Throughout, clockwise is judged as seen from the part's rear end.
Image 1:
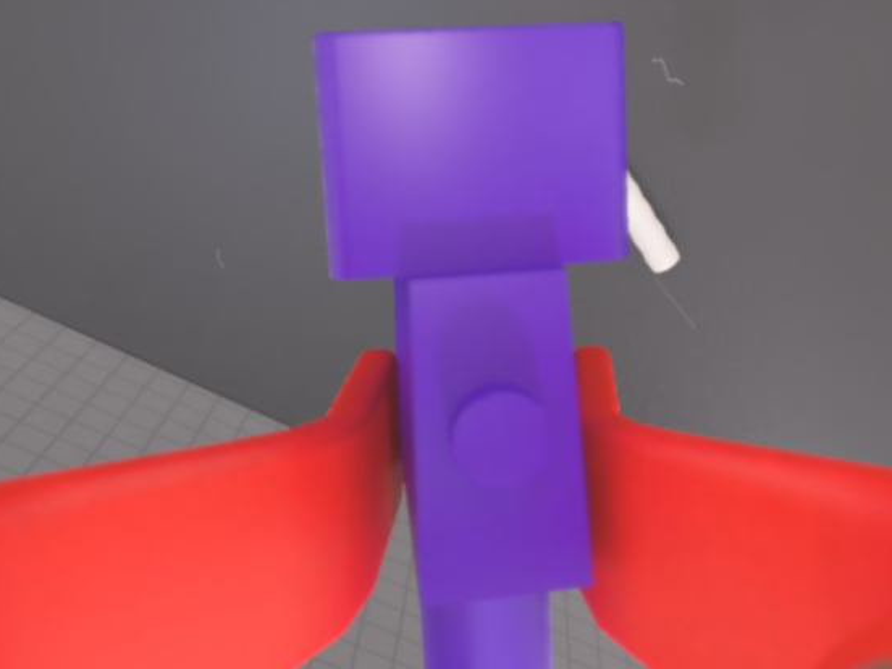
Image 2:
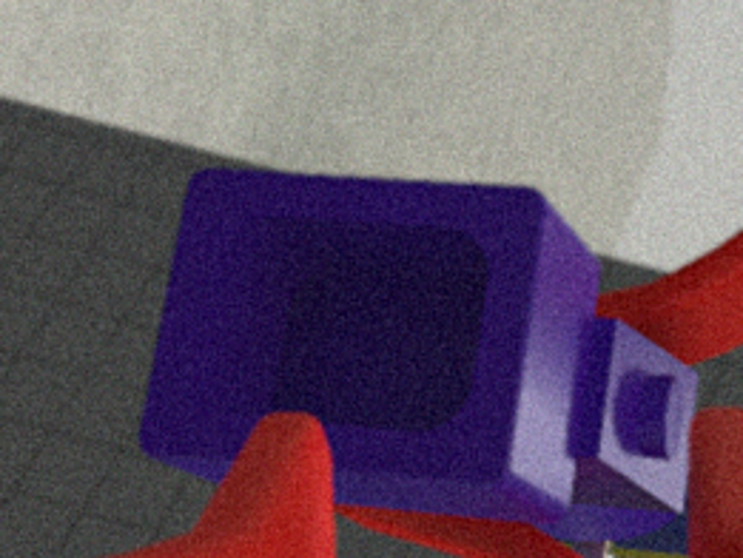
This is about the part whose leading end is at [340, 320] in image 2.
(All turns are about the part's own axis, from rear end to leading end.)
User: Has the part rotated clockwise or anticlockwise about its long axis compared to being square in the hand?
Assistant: clockwise
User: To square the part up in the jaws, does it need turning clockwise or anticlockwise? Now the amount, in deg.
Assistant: 10° anticlockwise
